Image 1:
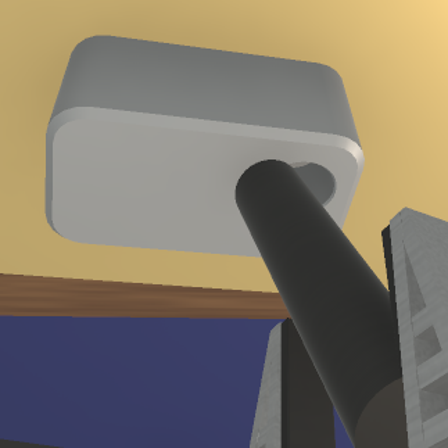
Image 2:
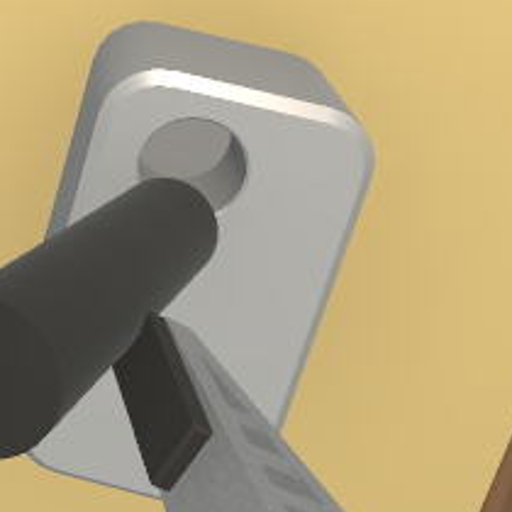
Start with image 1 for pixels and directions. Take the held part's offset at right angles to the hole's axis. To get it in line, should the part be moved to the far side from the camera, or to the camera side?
To the far side from the camera, 4 mm.
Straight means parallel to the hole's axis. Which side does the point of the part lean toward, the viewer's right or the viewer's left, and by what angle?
The viewer's left, 12°
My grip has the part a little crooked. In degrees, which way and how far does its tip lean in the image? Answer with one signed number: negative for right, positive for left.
12°
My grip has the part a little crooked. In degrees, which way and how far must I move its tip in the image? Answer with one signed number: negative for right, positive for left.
-12°
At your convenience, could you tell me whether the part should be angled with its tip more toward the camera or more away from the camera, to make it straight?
Toward
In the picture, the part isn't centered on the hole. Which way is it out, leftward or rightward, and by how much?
Leftward, 7 mm
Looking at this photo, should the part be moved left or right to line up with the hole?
It should be moved right.
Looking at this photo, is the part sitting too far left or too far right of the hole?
It's sitting too far left.
